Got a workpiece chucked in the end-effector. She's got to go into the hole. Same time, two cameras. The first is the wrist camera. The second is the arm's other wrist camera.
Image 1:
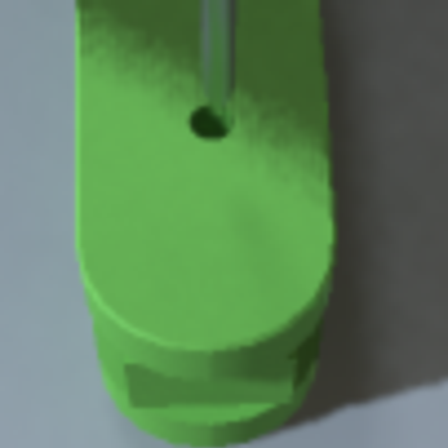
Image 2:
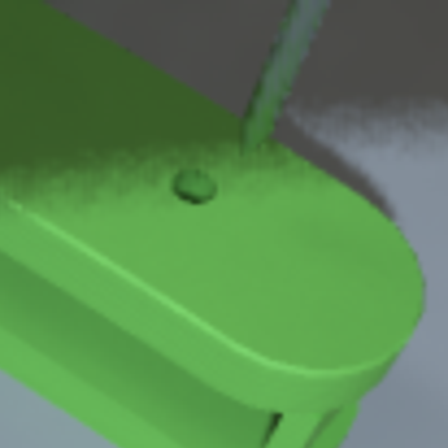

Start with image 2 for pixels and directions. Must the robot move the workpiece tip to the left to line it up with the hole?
Yes

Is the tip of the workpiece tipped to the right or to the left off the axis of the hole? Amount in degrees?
0°
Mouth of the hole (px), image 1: (211, 122)
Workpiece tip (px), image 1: (218, 112)
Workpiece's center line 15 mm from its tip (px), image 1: (218, 7)
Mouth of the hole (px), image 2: (194, 186)
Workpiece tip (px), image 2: (244, 156)
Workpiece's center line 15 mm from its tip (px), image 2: (296, 32)
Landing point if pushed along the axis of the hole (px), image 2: (226, 201)
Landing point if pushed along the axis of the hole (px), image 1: (218, 150)

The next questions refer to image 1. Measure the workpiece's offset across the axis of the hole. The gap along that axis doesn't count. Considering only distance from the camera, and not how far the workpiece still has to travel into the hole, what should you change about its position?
Move it farther from the camera

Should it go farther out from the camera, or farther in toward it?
Farther out from the camera, 3.0 mm.
